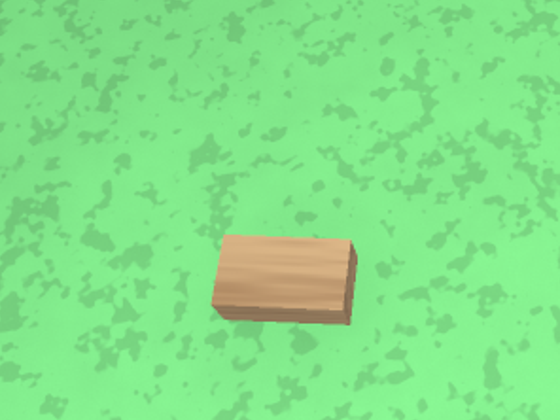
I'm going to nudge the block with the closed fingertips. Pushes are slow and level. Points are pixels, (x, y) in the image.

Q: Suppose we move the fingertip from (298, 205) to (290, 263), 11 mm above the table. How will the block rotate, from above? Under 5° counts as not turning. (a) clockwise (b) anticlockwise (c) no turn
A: c
